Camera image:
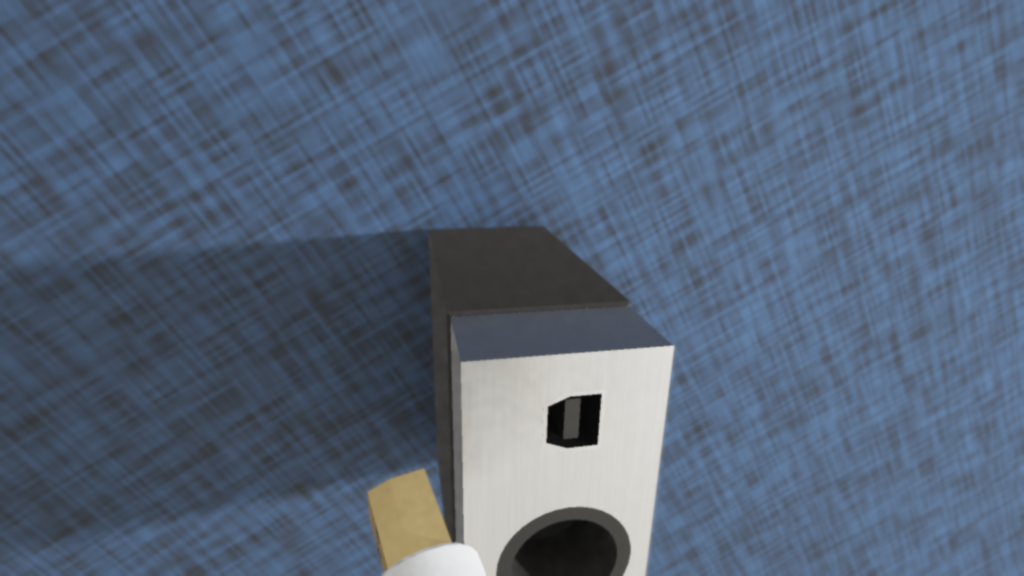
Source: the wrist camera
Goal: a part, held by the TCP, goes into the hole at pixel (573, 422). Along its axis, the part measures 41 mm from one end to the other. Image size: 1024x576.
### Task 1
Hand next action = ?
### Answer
Swing the part's rear end 11 deg to the left and 19 deg nearer to the camera, pivoting on its leading end. Move the part 25 mm to the right and 2 mm nearer to the camera. Then push it straight in.
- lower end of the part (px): (396, 494)
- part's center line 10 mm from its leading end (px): (418, 565)
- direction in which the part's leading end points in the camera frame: [-0.42, -0.55, 0.73]
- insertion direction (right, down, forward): [-0.19, -0.32, 0.93]
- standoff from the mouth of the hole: 2 mm
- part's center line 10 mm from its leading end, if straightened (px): (395, 554)
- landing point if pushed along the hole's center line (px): (396, 484)
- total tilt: 22 deg
